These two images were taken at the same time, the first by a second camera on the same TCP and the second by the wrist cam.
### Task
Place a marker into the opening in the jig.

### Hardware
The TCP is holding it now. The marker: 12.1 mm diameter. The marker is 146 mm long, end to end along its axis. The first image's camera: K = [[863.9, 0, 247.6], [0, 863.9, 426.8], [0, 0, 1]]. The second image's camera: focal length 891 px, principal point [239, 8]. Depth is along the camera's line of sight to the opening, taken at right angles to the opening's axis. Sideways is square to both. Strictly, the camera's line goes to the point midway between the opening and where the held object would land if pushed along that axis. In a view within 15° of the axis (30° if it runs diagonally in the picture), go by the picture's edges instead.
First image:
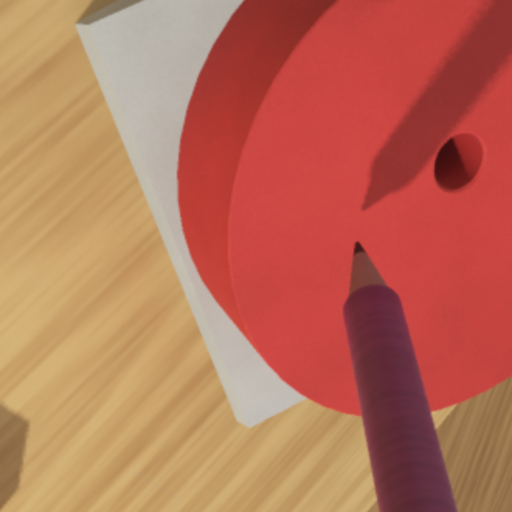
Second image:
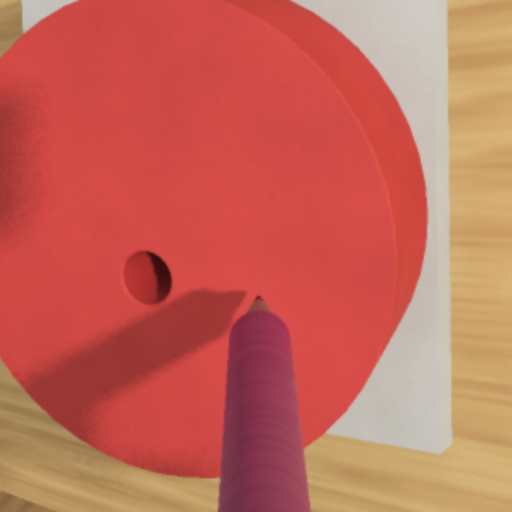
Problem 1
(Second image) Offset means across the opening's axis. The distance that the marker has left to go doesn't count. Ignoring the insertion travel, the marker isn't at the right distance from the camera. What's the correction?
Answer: Move it farther from the camera.

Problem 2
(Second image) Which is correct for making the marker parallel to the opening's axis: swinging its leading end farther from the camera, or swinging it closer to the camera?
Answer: closer

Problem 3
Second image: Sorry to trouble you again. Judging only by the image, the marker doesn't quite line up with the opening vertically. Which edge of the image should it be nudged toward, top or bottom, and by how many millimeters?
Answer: Top, 19.7 mm

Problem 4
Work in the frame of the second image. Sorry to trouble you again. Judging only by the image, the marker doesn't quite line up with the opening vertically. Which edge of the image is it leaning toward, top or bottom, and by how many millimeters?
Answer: Bottom, 19.7 mm

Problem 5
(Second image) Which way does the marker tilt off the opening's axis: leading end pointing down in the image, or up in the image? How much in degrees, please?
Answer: 12° up

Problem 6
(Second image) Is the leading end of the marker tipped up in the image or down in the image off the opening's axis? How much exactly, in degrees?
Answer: 12° up
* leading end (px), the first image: [357, 243]
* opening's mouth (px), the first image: [460, 162]
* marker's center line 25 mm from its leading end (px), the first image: [372, 309]
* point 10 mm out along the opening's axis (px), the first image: [484, 175]
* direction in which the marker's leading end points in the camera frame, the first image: [-0.03, -0.69, 0.72]
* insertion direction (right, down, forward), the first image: [-0.37, -0.53, 0.76]
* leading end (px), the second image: [258, 298]
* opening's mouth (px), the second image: [145, 278]
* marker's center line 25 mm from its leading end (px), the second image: [259, 341]
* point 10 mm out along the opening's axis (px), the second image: [125, 293]
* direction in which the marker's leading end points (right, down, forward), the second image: [0.01, -0.01, 1.00]
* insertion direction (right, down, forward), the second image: [0.38, -0.05, 0.92]
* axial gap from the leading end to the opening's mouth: 8.3 mm
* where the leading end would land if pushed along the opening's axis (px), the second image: [271, 285]
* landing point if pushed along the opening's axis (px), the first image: [340, 230]

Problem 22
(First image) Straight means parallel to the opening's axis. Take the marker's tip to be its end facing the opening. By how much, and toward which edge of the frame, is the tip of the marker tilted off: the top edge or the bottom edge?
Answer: 18° toward the top edge

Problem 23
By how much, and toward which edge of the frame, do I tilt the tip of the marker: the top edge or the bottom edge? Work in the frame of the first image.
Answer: 18° toward the bottom edge
